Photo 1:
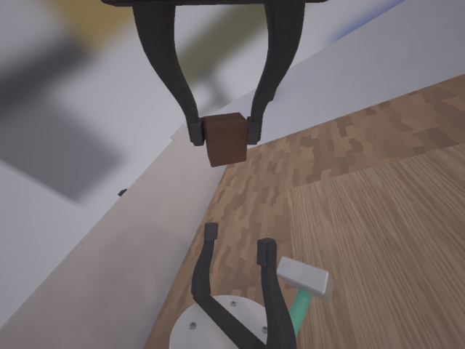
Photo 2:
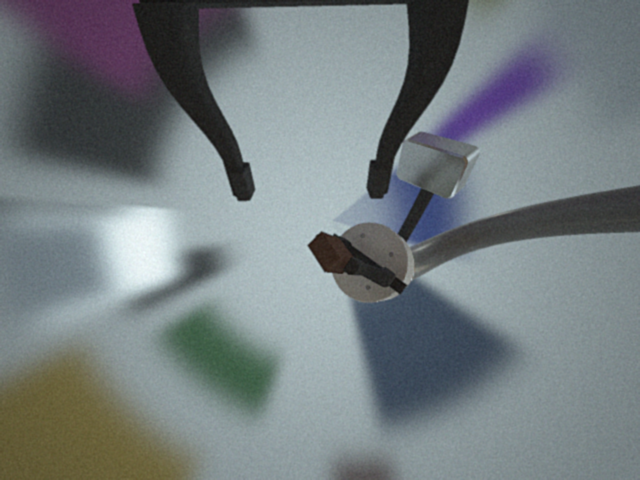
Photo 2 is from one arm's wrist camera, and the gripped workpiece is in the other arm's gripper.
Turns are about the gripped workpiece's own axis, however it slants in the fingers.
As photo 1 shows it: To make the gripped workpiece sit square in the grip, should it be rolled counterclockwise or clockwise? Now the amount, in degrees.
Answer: 16° clockwise
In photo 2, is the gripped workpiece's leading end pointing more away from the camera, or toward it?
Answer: Toward
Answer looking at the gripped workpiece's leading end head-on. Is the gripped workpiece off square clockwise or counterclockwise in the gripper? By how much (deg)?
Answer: 16° clockwise
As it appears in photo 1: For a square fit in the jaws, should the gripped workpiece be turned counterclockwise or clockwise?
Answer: Clockwise
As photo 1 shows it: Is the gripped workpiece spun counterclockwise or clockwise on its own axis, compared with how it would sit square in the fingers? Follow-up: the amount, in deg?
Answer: 16° counterclockwise
